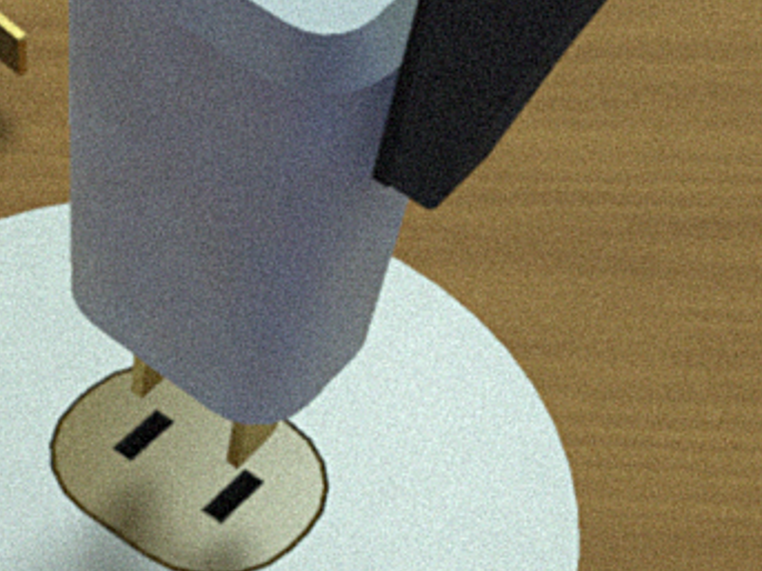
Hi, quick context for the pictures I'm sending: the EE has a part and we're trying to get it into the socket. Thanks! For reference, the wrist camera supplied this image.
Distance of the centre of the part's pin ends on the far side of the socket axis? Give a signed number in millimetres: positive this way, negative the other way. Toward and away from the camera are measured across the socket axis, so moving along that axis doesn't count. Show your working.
Tip at (202, 412), socket at (187, 465)
Gap along the axis ≈ 9.6 mm
Pushed straight in, it lands at (196, 471)
Its miss has a component of 5.6 px nearer to the camera
Scale that way ≈ 7.21 px/mm
Offset = 5.6 / 7.21 = 0.8 mm
=> -0.8
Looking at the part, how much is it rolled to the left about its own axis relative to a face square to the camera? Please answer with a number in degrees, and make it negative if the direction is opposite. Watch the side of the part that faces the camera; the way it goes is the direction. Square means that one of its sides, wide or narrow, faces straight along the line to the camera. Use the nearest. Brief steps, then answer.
Across its tip, its midline runs from (150, 374) to (256, 451)
Square to the camera, that would run from (134, 404) to (271, 421)
So it's rolled about 33° to the left
=> 33
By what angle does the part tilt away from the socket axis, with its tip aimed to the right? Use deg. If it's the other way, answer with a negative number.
-1
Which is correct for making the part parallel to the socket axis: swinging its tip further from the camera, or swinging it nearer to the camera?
Nearer
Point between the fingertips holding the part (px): (252, 64)
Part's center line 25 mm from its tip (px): (226, 246)
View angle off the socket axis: 39 deg
